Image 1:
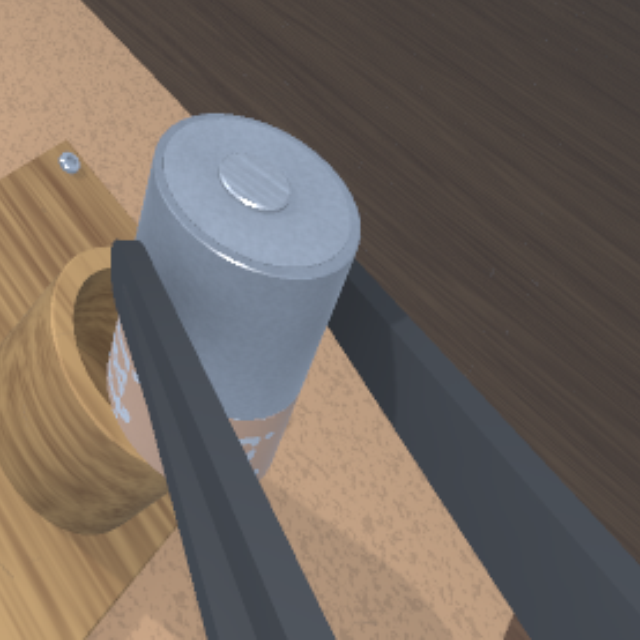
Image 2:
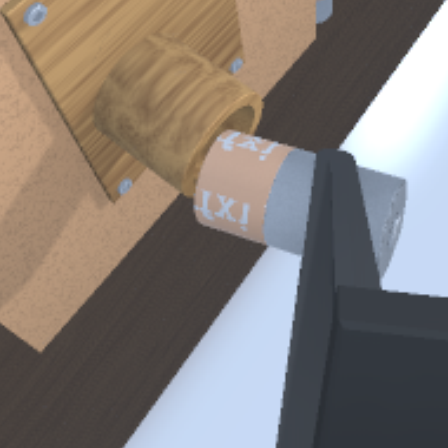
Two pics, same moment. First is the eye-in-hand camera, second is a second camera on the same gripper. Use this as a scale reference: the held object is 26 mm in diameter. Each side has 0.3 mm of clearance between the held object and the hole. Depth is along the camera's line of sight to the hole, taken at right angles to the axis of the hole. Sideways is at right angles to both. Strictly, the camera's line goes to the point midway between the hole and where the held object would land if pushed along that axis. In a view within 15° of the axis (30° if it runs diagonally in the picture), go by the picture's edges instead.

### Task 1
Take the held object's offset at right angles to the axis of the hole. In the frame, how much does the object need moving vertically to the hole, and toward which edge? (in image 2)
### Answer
7.9 mm, toward the top edge
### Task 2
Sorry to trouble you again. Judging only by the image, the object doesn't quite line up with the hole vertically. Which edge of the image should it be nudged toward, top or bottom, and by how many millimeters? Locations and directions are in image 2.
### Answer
Top, 7.9 mm
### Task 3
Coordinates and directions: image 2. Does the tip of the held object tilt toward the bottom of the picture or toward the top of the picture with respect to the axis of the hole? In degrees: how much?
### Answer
Down, 18 degrees
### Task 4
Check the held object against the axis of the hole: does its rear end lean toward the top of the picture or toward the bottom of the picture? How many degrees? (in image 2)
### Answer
Up, 18 degrees
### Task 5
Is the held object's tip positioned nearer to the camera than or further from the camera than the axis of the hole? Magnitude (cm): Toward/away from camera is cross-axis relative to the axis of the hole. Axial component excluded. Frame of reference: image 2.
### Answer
Nearer, 0.60 cm
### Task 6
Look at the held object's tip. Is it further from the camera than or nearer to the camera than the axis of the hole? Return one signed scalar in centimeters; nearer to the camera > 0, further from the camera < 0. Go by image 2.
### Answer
0.60
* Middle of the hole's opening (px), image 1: [143, 346]
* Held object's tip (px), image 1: [188, 400]
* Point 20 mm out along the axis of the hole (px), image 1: [200, 293]
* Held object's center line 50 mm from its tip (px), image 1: [253, 185]
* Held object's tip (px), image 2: [216, 176]
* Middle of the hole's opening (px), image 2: [224, 145]
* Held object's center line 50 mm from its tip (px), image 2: [393, 229]
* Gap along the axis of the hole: 0.55 cm
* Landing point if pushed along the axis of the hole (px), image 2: [201, 165]
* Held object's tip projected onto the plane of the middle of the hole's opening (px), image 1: [172, 413]
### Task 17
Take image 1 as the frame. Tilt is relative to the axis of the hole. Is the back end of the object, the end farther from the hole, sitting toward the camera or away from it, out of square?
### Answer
Toward the camera
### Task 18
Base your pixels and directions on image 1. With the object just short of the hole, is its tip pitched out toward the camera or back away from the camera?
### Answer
Back away from the camera
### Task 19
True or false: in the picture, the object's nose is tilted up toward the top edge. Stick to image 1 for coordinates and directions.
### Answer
False
